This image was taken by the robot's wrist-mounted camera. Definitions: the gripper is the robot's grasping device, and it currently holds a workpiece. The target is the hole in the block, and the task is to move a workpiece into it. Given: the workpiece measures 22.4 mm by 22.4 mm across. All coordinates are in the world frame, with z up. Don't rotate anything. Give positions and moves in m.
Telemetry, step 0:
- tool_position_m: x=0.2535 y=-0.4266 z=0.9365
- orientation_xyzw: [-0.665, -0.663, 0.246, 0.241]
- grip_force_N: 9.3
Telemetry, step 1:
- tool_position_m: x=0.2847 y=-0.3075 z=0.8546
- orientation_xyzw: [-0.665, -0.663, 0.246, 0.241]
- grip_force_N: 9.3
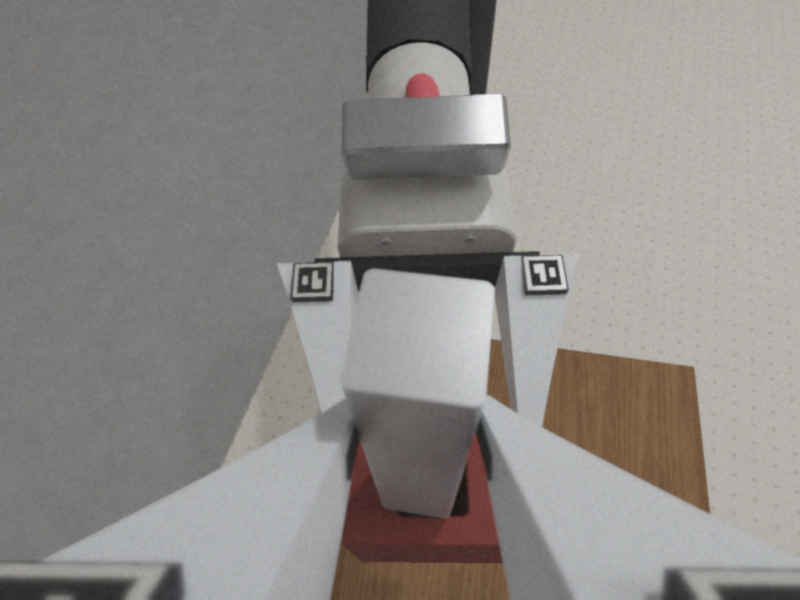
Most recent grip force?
9.3 N
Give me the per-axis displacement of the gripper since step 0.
x=0.0312 y=0.1191 z=-0.0819
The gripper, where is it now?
x=0.2847 y=-0.3075 z=0.8546
